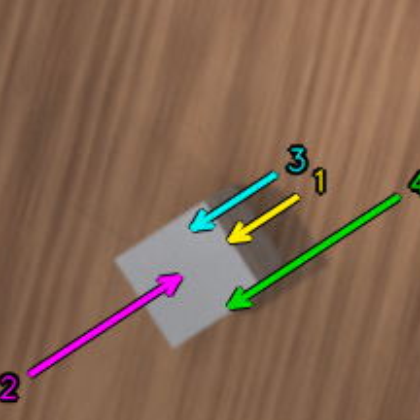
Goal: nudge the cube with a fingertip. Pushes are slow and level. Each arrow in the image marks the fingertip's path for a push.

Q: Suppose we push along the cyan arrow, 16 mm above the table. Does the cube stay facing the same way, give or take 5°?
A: No.
